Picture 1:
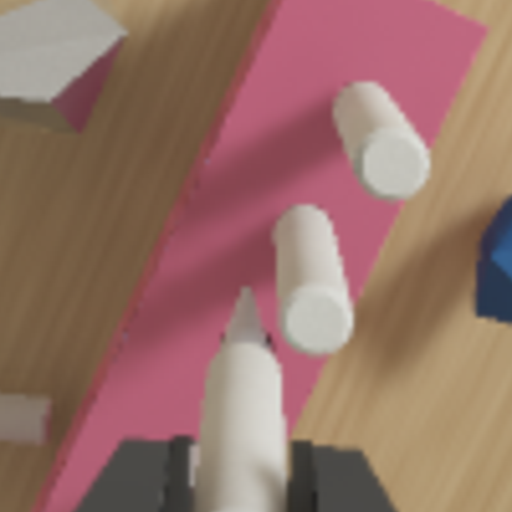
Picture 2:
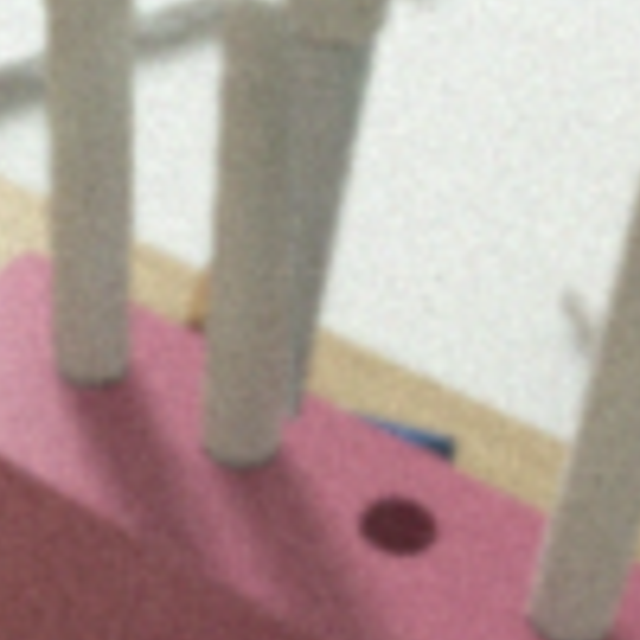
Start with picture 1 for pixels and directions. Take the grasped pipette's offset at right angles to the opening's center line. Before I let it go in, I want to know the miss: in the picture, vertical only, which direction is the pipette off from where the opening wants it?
Up
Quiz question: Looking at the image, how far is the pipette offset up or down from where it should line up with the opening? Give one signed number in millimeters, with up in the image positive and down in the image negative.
+13 mm
